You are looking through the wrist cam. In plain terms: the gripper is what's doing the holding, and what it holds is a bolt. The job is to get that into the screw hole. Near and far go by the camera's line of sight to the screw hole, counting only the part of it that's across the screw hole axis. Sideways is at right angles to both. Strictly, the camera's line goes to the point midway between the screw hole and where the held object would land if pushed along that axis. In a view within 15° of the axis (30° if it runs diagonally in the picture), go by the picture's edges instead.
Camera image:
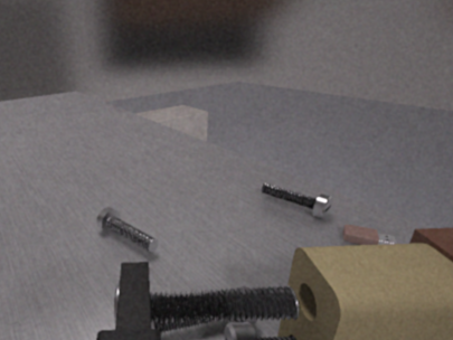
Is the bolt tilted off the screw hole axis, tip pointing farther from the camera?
No

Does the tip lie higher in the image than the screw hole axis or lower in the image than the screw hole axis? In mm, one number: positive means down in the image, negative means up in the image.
0.2

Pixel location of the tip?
(293, 302)

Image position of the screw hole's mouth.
(307, 301)

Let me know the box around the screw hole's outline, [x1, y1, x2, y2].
[298, 283, 316, 320]

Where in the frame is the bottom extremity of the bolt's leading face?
(296, 319)

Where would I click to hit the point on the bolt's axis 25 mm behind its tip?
(223, 305)

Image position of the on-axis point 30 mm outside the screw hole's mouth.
(224, 303)

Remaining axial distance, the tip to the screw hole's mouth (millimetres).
5.0 mm

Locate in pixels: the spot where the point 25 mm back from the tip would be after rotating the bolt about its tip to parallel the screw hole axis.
(224, 304)

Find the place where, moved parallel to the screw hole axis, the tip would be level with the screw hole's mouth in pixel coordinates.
(307, 302)

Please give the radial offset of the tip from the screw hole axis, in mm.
0.3
